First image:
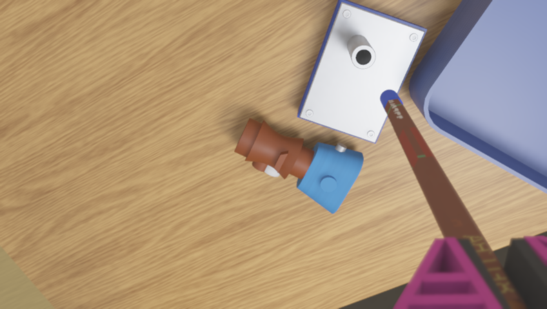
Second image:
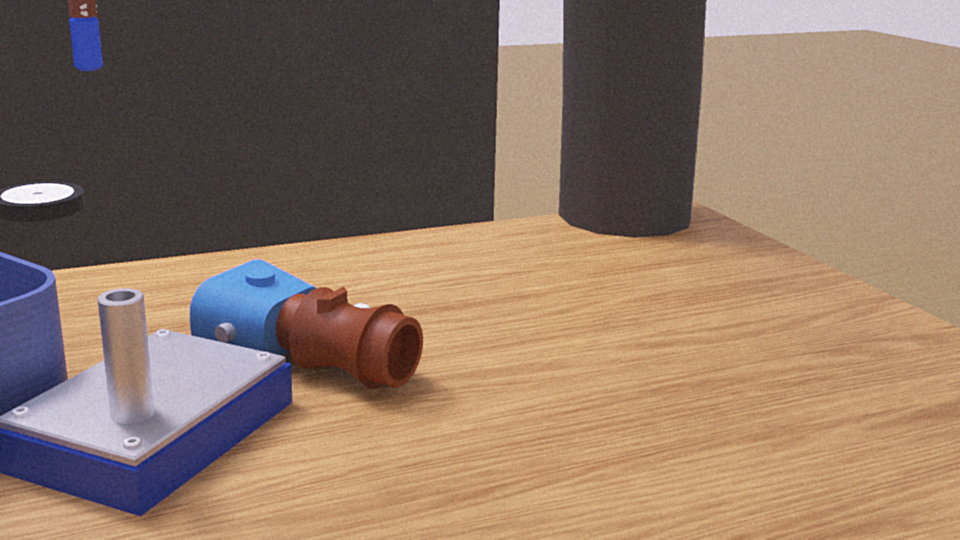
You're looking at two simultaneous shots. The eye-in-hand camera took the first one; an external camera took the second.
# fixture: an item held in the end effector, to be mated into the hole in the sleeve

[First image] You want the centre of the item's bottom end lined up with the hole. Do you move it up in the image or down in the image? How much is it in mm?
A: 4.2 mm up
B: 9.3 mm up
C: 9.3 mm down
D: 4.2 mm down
A

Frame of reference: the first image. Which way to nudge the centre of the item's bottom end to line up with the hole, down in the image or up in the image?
up

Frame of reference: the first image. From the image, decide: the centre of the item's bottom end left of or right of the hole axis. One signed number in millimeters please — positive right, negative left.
4.4

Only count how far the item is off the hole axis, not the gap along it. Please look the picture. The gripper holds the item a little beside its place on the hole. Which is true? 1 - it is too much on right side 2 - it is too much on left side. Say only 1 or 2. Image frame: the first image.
1

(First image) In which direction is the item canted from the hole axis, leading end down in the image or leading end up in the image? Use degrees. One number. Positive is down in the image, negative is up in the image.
0.0
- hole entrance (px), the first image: x=363, y=57
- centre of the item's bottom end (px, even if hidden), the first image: x=388, y=97
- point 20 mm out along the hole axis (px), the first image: x=367, y=64
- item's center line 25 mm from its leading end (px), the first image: x=398, y=115
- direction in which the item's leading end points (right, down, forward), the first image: [0.09, -0.38, 0.92]
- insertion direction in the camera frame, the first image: [0.09, -0.38, 0.92]
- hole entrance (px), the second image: x=120, y=296
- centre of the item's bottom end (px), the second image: x=89, y=69
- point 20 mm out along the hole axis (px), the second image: x=114, y=234
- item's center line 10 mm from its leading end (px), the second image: x=85, y=33
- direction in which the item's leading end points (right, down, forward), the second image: [-0.02, 0.94, 0.35]
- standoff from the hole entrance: 68.5 mm
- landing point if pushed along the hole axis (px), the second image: x=112, y=290
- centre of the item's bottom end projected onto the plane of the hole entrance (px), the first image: x=371, y=64

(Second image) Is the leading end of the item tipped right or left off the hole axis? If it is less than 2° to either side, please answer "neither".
neither

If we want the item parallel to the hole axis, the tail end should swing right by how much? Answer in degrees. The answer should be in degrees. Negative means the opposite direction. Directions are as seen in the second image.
0.0

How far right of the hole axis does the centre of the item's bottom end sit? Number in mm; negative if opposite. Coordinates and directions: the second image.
-2.2

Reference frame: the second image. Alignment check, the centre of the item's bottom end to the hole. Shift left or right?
right
